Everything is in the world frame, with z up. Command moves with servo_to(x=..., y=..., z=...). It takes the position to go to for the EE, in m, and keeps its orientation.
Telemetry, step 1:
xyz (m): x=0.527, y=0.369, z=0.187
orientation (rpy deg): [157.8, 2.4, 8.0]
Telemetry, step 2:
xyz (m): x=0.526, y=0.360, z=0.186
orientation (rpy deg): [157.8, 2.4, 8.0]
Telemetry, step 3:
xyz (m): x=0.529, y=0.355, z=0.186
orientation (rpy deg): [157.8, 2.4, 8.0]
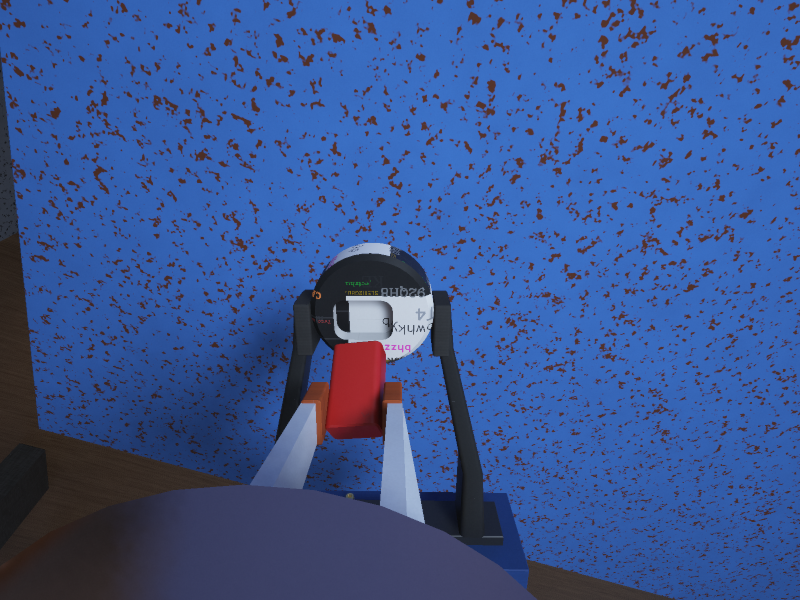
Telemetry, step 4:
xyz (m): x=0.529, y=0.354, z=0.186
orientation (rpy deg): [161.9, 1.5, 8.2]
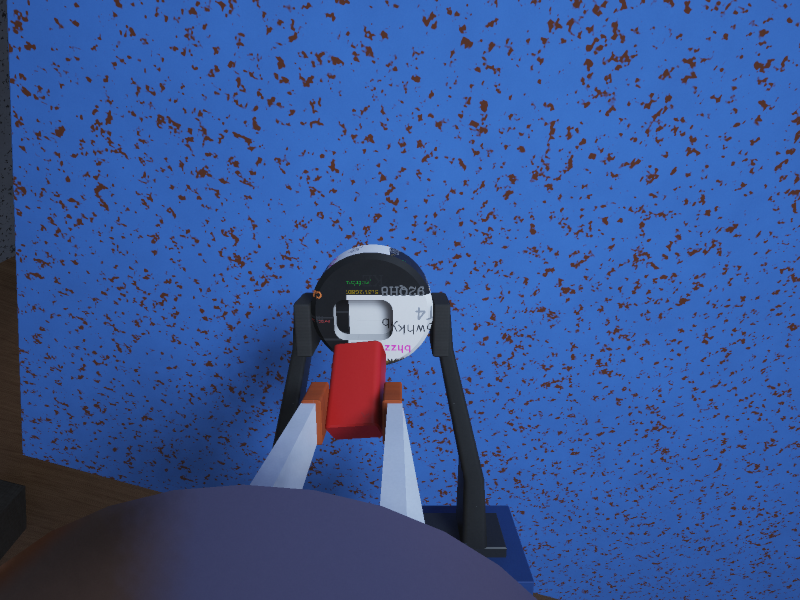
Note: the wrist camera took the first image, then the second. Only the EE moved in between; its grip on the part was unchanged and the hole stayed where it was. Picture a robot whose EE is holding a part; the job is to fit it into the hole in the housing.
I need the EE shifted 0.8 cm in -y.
servo_to(x=0.529, y=0.346, z=0.186)
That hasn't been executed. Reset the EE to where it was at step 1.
servo_to(x=0.527, y=0.369, z=0.187)
